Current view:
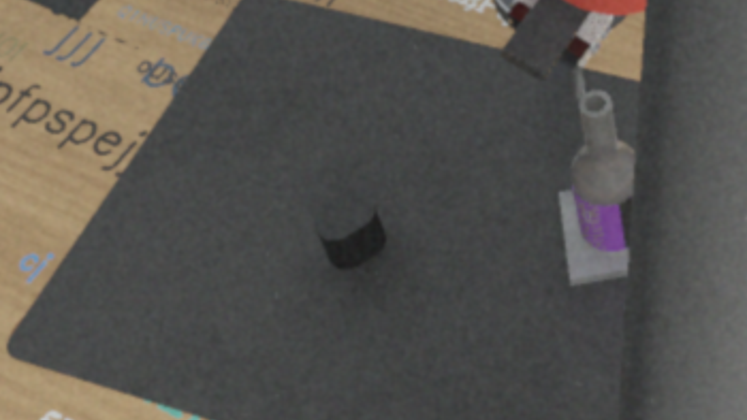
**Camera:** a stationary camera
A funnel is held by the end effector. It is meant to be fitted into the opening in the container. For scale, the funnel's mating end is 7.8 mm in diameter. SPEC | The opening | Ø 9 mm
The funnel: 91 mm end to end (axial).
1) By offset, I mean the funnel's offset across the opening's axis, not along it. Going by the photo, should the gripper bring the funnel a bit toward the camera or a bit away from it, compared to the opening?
A bit toward the camera, 4.3 mm.
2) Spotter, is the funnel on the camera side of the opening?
No
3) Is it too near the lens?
No
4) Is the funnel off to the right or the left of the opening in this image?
The left
